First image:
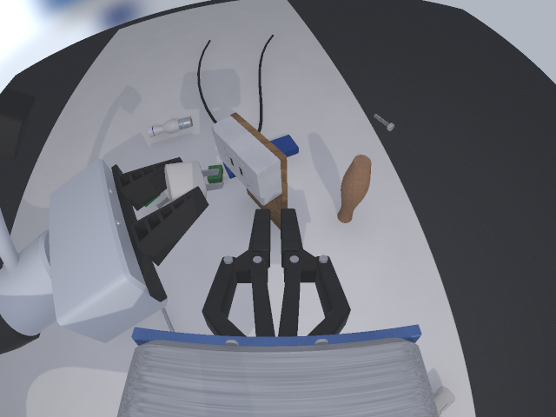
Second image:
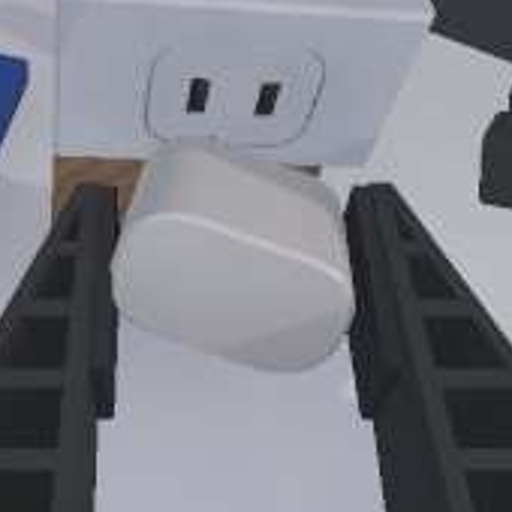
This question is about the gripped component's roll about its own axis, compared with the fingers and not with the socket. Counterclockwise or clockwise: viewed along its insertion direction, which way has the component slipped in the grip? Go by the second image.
It has slipped clockwise in the grip.

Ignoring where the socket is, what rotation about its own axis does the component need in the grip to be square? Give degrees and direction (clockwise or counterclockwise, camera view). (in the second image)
19° counterclockwise

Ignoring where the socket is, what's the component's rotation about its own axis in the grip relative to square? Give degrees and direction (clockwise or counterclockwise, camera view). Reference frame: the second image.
19° clockwise

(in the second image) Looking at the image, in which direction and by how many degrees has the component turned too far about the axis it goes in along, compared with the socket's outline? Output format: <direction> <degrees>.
clockwise 11

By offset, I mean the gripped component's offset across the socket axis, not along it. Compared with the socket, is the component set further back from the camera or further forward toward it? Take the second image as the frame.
Further back

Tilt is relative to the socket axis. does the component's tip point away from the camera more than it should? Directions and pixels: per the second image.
yes

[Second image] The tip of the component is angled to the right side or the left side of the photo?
It is angled to the right side.
